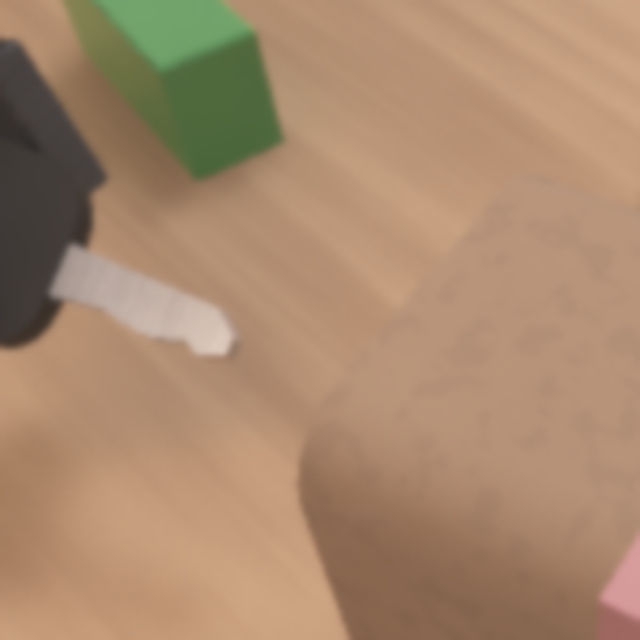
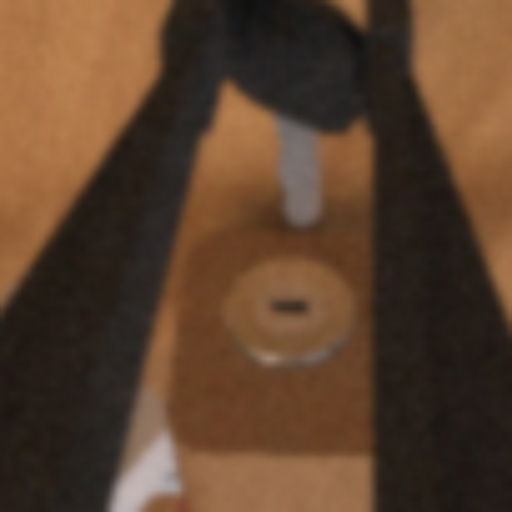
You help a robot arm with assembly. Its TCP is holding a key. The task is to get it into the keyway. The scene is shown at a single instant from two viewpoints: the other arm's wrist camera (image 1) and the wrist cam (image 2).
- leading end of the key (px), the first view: (233, 348)
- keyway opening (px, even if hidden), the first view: (435, 479)
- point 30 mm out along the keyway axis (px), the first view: (209, 375)
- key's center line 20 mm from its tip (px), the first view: (90, 285)
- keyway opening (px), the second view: (289, 307)
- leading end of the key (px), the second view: (300, 218)
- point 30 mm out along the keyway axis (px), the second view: (284, 193)
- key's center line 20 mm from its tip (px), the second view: (295, 131)
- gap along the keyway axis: 0.0276 m
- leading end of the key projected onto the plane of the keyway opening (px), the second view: (304, 322)
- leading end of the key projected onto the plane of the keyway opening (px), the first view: (445, 443)
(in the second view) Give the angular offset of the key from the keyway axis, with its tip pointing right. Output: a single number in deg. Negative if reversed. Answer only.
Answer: 1
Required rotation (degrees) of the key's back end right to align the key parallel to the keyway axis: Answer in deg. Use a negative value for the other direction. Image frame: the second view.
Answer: 1
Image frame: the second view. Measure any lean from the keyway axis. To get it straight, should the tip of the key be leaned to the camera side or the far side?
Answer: Lean it 2° to the camera side.
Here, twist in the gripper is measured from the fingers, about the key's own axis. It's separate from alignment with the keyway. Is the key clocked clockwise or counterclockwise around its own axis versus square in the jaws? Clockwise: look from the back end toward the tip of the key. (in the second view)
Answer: clockwise
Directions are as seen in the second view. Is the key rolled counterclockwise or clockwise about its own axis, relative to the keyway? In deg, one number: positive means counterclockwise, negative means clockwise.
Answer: -30
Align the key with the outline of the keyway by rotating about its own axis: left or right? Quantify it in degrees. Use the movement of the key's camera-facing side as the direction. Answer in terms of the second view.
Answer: 30° right
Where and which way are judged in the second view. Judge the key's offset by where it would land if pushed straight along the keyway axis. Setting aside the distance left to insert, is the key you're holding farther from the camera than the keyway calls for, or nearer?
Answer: Nearer
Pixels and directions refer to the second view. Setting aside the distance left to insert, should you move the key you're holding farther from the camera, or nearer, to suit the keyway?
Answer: Farther
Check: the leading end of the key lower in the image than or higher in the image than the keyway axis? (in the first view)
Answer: higher
